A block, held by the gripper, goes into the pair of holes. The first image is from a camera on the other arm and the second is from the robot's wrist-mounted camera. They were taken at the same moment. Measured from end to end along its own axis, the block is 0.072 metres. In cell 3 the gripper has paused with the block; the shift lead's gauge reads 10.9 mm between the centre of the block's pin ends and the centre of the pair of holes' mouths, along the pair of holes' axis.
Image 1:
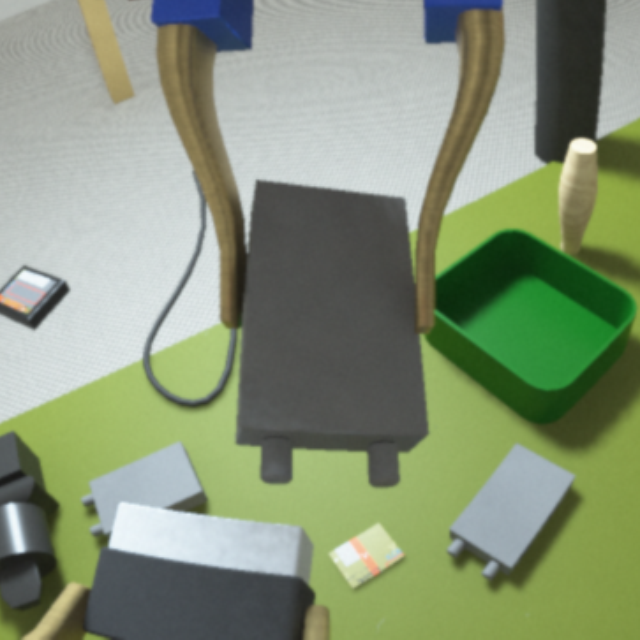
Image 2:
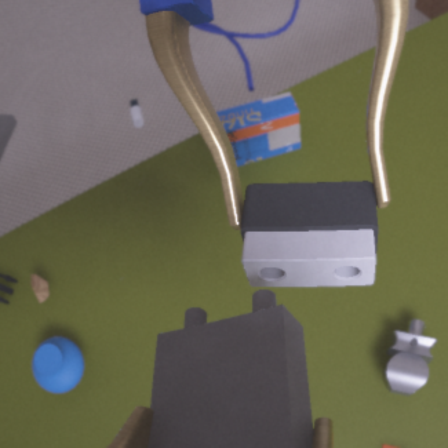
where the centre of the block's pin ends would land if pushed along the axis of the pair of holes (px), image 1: (325, 535)
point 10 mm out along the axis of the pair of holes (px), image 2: (309, 304)

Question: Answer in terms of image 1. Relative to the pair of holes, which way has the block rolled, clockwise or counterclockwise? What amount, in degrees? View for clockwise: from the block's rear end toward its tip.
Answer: counterclockwise, 18.2°
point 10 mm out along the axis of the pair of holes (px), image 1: (225, 481)

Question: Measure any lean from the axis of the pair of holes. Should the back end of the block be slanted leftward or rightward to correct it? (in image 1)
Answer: It should be slanted rightward.
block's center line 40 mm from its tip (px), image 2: (228, 438)
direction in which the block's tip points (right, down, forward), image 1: [0.02, 0.79, -0.61]
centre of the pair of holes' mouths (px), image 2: (309, 274)

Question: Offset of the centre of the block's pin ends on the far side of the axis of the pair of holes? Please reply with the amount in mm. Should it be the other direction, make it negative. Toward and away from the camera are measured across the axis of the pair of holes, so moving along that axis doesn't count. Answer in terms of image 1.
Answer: -6.9

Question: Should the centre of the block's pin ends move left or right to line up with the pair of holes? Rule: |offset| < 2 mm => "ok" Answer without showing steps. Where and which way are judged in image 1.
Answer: left

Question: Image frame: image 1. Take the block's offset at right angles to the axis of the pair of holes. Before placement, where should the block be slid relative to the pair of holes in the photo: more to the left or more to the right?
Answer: It should be slid more to the left.

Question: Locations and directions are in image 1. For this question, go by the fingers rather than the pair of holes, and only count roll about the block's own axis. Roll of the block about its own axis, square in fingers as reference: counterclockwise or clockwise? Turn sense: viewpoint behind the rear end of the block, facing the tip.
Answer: counterclockwise
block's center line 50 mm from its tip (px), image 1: (328, 275)
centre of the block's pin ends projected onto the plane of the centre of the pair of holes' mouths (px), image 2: (233, 271)
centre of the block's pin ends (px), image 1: (331, 484)
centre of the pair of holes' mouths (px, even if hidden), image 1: (217, 526)
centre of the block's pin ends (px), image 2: (229, 303)

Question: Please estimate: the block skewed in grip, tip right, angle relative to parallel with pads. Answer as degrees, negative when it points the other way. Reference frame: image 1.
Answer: 6.1

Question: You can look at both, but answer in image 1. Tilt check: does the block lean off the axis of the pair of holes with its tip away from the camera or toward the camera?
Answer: away

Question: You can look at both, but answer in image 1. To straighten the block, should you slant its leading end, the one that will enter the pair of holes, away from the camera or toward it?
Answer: toward

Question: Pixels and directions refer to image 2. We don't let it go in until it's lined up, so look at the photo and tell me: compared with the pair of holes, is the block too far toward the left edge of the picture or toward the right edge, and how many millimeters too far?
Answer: Toward the left edge, 22.5 mm
